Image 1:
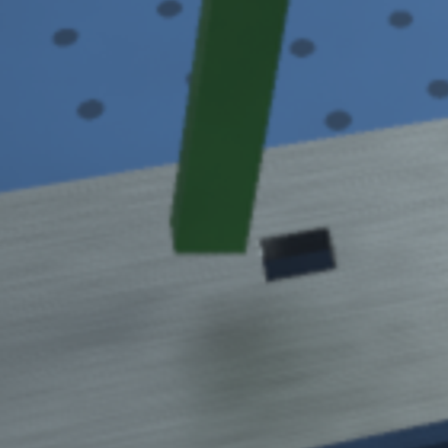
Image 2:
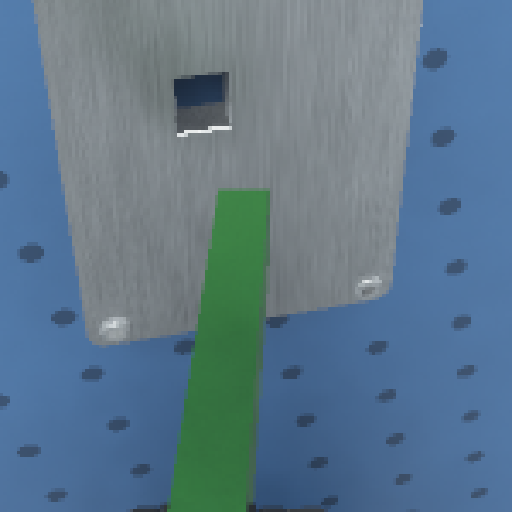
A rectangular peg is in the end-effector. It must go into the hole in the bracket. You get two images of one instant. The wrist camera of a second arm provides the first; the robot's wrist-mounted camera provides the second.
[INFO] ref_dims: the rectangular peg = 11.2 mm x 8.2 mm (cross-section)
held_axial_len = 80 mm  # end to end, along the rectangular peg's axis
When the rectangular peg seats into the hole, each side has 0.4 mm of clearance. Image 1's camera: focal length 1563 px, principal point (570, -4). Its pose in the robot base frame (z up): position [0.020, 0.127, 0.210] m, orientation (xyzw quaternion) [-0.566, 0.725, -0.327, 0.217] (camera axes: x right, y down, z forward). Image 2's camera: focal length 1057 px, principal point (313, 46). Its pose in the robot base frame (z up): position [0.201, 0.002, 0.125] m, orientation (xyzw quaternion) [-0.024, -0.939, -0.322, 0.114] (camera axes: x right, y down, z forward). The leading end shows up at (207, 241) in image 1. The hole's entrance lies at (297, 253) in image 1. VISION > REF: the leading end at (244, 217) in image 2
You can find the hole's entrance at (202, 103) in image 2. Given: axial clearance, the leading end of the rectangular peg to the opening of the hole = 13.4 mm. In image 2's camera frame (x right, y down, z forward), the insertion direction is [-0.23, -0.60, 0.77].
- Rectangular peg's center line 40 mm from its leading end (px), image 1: (241, 25)
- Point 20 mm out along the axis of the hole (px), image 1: (289, 178)
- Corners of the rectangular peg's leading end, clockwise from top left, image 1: (173, 228), (235, 228), (240, 254), (177, 254)
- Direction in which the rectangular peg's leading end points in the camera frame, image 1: [-0.23, 0.87, 0.44]
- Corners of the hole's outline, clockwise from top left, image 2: (173, 79), (229, 72), (230, 127), (177, 134)
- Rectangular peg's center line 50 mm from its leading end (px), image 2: (220, 440)
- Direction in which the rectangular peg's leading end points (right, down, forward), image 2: [0.00, -0.40, 0.92]
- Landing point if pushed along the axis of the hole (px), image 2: (231, 161)
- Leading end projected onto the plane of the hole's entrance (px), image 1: (215, 290)
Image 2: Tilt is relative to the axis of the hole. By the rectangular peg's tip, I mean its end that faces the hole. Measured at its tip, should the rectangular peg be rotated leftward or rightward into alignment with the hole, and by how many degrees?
Leftward, 11°
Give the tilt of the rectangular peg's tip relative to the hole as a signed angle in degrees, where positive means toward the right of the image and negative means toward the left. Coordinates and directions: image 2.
+11°
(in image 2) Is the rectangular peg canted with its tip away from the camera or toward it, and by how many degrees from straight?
Tip away from the camera, 17°
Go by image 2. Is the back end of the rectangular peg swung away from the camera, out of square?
No
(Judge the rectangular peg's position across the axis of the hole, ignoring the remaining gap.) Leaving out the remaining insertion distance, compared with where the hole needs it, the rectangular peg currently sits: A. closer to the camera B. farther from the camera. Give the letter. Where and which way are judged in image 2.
B
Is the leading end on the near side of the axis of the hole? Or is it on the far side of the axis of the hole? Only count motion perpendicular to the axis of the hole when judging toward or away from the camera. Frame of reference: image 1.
Near side
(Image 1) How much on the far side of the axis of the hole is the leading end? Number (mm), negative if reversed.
-4.7
